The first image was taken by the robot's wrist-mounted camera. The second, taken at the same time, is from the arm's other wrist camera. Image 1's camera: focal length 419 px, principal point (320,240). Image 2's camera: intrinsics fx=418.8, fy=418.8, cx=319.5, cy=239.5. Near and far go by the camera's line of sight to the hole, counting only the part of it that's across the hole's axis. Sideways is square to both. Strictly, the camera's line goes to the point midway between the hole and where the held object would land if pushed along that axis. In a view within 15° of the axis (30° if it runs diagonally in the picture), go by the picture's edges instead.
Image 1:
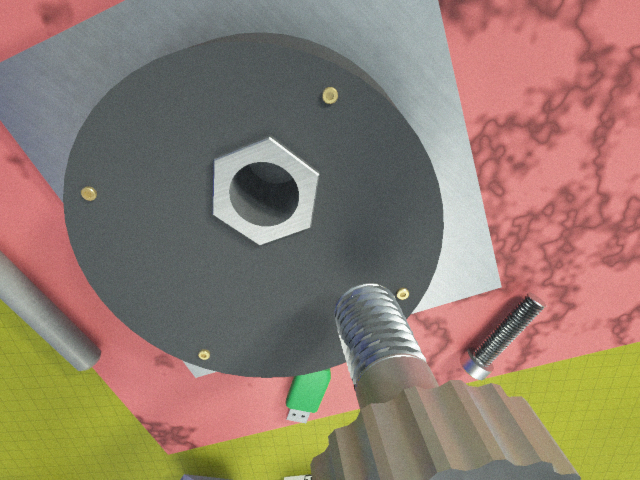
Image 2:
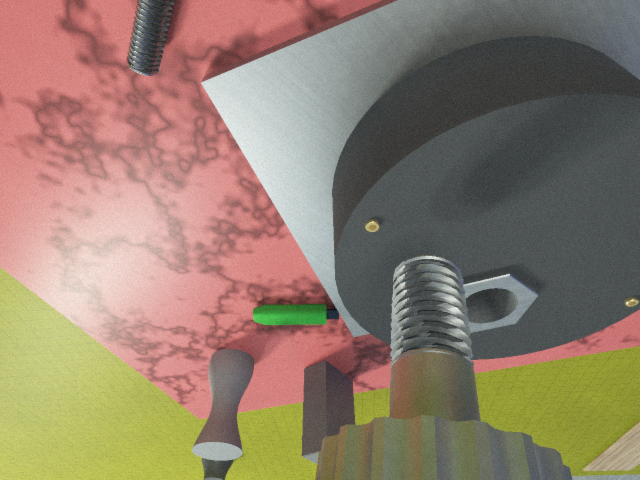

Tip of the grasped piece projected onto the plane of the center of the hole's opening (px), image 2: (419,244)
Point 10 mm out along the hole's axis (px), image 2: (496,329)
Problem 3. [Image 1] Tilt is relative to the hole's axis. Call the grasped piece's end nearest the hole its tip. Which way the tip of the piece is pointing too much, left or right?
It points too much to the left.
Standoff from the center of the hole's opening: 13 mm
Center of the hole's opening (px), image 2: (488,306)
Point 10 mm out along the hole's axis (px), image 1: (260,209)
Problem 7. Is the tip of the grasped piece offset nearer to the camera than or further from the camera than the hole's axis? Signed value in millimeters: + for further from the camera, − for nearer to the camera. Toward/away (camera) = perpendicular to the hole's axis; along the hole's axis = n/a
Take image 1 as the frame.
31
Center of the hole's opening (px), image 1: (264,195)
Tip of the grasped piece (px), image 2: (427,276)
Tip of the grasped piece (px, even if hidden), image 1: (364,307)
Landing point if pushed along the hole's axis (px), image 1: (360,282)
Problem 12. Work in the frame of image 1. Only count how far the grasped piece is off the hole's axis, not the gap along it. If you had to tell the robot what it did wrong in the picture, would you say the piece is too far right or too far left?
I'd say it's too far right.
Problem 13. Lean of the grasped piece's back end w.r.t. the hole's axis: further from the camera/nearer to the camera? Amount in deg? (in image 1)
1 degree nearer
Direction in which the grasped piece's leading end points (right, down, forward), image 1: [-0.15, -0.48, 0.87]
